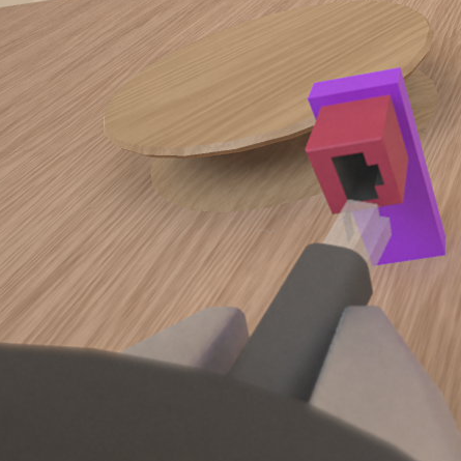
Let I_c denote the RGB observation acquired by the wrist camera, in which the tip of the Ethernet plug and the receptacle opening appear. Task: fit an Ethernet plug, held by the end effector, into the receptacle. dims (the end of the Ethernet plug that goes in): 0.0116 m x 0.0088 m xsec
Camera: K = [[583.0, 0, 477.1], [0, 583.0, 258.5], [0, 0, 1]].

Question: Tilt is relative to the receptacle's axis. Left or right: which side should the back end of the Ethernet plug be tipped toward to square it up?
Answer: Right
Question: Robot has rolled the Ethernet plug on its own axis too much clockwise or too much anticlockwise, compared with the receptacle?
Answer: clockwise
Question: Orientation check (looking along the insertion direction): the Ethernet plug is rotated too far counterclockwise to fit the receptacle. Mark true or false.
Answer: False
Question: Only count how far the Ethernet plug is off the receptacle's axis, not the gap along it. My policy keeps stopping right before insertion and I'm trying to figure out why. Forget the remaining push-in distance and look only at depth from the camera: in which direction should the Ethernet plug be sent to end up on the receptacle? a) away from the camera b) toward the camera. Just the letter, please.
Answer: b
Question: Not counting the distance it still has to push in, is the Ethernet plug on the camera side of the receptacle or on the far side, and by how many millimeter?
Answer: On the far side, 7.9 mm.
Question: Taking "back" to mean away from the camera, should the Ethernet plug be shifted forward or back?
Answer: forward
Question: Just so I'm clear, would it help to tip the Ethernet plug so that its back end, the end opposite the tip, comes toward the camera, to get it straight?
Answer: Yes
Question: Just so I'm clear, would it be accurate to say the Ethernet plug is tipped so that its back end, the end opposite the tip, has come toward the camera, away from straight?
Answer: No
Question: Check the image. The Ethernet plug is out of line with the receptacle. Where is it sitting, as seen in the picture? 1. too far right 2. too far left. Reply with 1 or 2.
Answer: 1
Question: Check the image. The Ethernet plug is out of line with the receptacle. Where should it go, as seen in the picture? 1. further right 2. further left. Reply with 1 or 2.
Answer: 2
